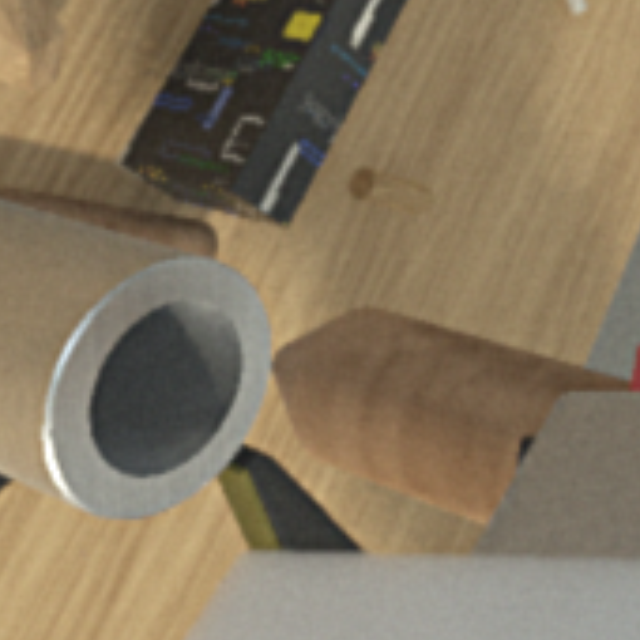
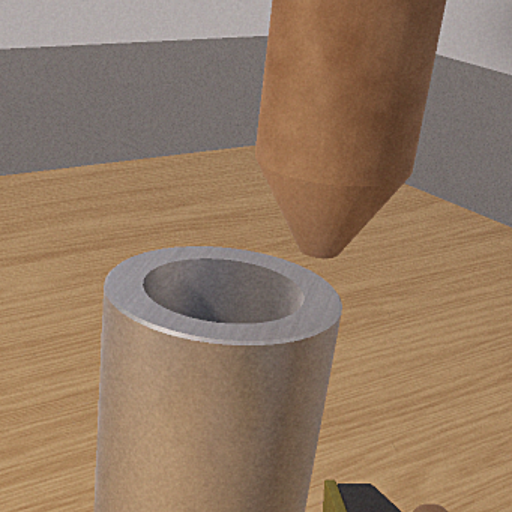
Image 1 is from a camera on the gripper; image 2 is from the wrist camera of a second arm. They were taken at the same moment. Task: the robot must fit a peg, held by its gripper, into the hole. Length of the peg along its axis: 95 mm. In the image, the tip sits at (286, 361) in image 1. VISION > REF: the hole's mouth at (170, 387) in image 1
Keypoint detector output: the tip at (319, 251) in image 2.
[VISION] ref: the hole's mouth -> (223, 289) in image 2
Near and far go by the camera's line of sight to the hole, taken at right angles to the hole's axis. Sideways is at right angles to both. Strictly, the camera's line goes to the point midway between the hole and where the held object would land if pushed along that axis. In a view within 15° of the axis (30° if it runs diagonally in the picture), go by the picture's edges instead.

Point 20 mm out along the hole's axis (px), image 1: (289, 431)
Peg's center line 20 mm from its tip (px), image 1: (407, 402)
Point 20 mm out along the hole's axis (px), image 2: (240, 134)
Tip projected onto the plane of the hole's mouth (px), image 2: (310, 302)
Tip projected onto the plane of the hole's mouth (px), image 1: (248, 349)

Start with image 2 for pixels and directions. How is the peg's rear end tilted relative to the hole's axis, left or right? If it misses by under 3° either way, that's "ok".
ok

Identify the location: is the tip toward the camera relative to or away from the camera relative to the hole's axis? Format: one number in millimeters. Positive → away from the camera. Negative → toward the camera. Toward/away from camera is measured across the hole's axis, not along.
-0.8

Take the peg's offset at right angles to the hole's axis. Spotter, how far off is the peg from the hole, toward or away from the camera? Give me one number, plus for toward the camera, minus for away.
+0.8 mm
